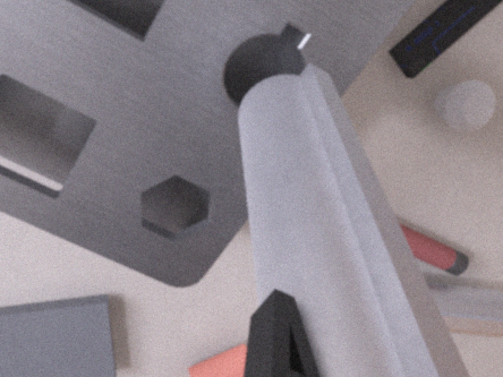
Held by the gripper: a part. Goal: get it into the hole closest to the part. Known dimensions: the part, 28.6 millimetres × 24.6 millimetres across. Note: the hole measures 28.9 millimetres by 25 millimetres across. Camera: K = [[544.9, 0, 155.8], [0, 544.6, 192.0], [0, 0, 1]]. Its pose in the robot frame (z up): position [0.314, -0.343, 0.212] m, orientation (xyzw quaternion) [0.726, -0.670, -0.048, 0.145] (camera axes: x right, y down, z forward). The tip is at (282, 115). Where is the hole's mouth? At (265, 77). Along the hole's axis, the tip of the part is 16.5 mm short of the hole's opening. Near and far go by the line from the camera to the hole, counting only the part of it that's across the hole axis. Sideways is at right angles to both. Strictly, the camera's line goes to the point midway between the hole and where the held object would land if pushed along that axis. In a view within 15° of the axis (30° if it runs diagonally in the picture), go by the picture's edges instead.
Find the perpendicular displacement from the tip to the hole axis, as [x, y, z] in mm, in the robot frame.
[5.1, 3.3, 1.0]
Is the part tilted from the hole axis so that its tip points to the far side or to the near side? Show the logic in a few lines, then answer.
If it were straight, the part would be seen about 25° from end-on
It's seen about 28° from end-on
Its back end leans 28 - 25 = 3° to the far side, so its tip points to the near side
Answer: Near side
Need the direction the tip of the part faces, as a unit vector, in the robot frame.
[0.35, -0.15, -0.93]
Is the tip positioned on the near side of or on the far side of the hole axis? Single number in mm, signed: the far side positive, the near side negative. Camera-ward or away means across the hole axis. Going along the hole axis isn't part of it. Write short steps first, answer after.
Tip at (282, 115), hole at (265, 77)
Gap along the axis ≈ 16.5 mm
Pushed straight in, it lands at (272, 95)
Its miss has a component of 18.7 px to the far side
Scale that way ≈ 3.05 px/mm
Offset = 18.7 / 3.05 = 6.1 mm
Answer: 6.1
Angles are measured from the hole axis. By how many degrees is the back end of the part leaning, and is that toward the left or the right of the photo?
5°, toward the left.
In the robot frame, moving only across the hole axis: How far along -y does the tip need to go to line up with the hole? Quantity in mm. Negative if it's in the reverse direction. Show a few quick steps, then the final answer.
Move right ≈ 0.5 mm, along [0.56, -0.79, 0.24]
Move to the far side ≈ -6.1 mm, along [-0.78, -0.60, -0.14]
y: 0.5 × -0.79 + -6.1 × -0.6 = 3.3 mm
Answer: -3.3
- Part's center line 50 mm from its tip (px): (310, 227)
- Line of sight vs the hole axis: 21°
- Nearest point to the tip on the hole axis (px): (274, 96)
